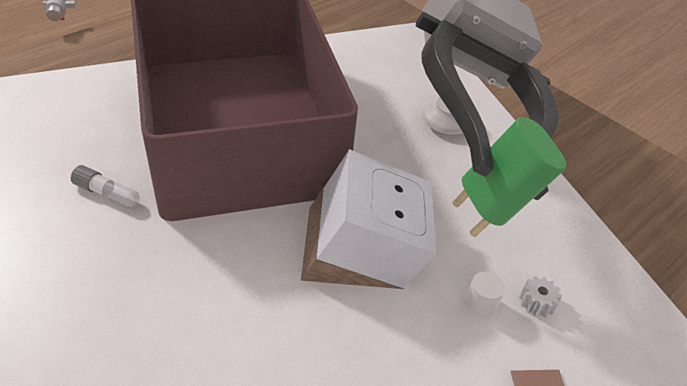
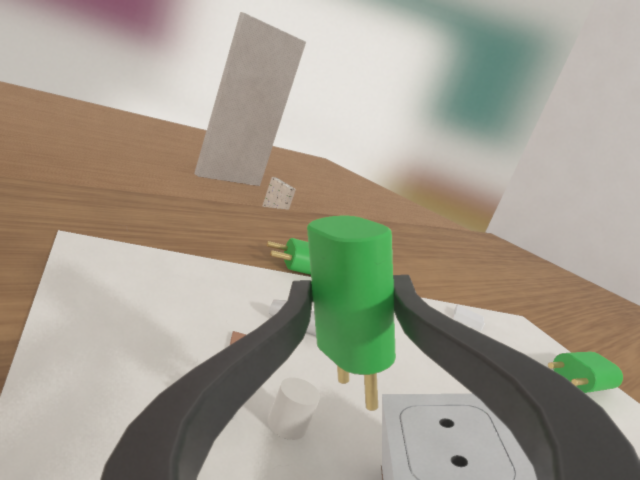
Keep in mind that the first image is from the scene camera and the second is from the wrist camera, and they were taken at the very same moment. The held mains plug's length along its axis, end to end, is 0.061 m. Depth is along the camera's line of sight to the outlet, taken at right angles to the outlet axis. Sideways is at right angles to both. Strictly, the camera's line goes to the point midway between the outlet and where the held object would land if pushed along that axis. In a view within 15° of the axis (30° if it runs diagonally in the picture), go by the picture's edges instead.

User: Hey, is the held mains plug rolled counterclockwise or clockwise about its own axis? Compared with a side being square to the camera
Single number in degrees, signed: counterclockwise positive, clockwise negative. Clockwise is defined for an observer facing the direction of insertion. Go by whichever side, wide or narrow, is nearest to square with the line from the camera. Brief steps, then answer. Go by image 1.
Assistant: Across its leading end, its midline runs from (453, 201) to (474, 237)
Square to the camera, that would run from (447, 203) to (479, 235)
So it's rolled about 25° clockwise
Answer: -25

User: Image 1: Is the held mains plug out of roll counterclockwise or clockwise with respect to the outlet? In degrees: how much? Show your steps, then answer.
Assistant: Across its leading end, its midline runs from (453, 201) to (474, 237)
Matched to the outlet, that would run from (461, 203) to (465, 235)
So it's rolled about 29° counterclockwise
Answer: 29 degrees counterclockwise

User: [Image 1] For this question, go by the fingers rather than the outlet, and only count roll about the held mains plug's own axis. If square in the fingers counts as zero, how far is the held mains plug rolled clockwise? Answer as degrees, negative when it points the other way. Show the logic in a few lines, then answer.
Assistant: Across its leading end, its midline runs from (453, 201) to (474, 237)
Square in the fingers, that would run from (461, 203) to (465, 235)
So it's rolled about 29° counterclockwise
Answer: -29

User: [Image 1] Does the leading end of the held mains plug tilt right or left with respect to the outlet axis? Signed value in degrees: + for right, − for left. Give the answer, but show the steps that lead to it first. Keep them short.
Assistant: Leading end at (463, 219)
50 mm back along its center line: (526, 157)
If it were straight, that would be at (523, 156)
The difference has a component of 3.4 px right
At about 2.15 px/mm, that's 3.4 / 2.15 = 1.6 mm
Its tail end leans asin(1.6 / 50) = 2° that way, so its leading end points left
Answer: -2

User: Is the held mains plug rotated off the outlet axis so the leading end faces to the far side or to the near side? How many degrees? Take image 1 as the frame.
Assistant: 1 degree to the near side

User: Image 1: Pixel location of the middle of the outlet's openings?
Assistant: (399, 201)

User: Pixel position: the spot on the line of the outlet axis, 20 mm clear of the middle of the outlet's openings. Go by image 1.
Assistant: (418, 177)

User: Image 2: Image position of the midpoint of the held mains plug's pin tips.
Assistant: (357, 394)

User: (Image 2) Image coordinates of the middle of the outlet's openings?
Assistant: (452, 441)

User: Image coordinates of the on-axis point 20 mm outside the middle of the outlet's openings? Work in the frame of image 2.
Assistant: (455, 388)

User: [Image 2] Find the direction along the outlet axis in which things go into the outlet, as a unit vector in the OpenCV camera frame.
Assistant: [0.03, 0.96, 0.27]

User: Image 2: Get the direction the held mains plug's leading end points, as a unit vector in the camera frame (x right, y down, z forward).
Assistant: [0.07, 0.96, 0.27]

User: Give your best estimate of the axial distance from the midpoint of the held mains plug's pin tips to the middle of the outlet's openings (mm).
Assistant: 12.4

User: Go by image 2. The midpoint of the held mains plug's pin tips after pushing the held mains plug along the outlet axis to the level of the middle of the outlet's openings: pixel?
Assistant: (357, 424)

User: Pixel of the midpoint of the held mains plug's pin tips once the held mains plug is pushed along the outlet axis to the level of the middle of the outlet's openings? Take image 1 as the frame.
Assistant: (450, 232)

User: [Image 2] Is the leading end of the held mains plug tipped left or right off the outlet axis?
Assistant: Right

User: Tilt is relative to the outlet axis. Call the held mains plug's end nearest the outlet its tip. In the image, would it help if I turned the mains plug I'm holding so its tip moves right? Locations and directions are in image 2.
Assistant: No
